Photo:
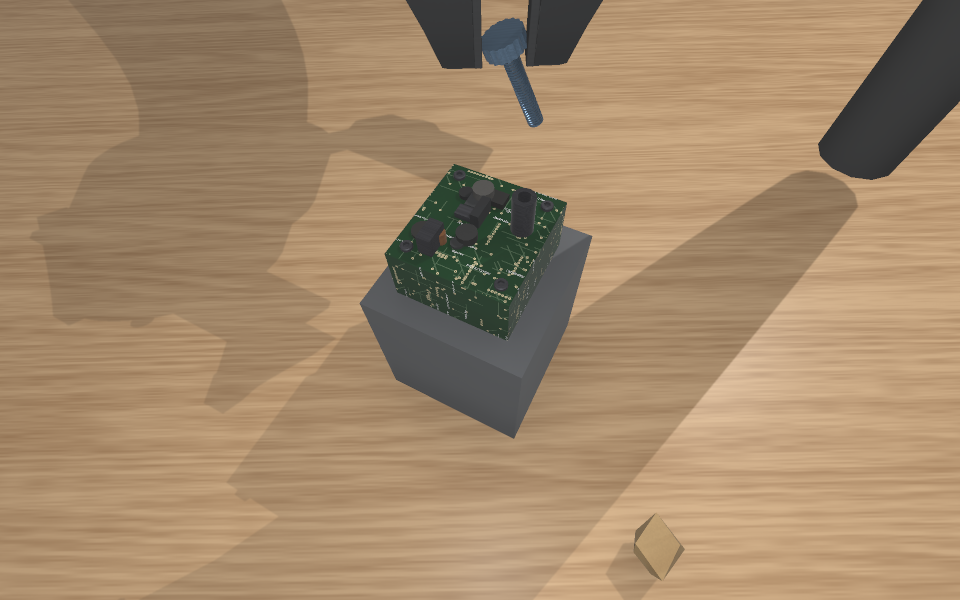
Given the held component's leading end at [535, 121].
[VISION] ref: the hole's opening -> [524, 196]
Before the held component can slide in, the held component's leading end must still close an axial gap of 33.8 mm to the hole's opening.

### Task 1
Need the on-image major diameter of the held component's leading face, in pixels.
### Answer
17 px
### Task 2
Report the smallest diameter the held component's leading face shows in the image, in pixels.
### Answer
11 px
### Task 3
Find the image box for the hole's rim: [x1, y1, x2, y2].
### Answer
[516, 191, 531, 202]
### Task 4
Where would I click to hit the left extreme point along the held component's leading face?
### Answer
[528, 123]
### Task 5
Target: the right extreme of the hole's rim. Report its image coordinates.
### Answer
[531, 197]
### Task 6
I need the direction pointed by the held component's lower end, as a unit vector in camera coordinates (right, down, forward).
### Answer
[0.39, 0.43, 0.81]
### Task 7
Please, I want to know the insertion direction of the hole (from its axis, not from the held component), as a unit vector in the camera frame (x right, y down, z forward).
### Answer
[0.03, 0.53, 0.85]
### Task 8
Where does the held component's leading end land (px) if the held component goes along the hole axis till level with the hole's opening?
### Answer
[527, 216]
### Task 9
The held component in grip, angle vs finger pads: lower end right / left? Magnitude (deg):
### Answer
right, 22°
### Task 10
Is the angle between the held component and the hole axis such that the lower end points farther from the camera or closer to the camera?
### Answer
farther
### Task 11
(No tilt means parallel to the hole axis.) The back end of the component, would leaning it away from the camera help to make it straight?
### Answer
Yes
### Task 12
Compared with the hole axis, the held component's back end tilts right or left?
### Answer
left
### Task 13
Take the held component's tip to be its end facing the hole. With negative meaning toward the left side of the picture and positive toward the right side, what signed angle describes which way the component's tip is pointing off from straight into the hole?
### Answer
+21°
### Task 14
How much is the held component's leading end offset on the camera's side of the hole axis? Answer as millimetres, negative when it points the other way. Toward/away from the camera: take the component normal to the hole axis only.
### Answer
8.0
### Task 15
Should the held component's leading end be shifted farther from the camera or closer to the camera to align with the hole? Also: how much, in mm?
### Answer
farther, 8.0 mm
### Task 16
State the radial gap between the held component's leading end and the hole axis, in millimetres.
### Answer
8.1 mm
